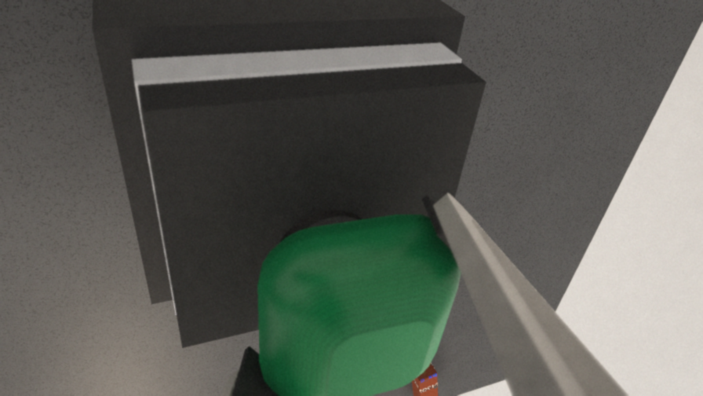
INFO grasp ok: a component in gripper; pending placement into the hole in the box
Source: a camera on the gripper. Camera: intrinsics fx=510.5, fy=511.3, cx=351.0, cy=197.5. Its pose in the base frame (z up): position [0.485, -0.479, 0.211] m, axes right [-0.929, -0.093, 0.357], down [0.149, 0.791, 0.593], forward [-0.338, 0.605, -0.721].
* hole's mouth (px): (323, 249)
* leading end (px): (330, 249)
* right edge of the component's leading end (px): (369, 231)
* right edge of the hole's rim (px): (367, 227)
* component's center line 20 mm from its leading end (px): (355, 305)
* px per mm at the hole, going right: 3.7
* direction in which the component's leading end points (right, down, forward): [-0.32, -0.61, 0.72]
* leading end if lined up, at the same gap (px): (326, 255)
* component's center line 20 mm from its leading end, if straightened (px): (358, 304)
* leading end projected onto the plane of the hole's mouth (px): (327, 242)
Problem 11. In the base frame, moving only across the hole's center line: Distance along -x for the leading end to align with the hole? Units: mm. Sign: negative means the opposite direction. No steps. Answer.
-1.1
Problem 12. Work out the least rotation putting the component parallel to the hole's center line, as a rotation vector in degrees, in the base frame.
[1, -2, 0]
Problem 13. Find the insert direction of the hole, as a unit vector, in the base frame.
[0.00, 0.00, -1.00]
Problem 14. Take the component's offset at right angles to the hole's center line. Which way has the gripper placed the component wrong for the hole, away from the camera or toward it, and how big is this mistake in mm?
Toward the camera, 1.5 mm.
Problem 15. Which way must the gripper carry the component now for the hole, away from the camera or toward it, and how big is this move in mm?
Away from the camera, 1.5 mm.
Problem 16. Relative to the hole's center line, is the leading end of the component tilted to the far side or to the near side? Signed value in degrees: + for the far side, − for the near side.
0
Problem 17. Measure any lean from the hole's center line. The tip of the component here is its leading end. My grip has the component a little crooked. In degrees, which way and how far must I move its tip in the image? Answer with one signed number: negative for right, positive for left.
2°
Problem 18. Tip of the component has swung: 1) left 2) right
2
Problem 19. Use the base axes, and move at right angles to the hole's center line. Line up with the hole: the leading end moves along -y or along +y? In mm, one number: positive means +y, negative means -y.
2.1
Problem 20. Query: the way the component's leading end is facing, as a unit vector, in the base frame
[-0.04, -0.01, -1.00]
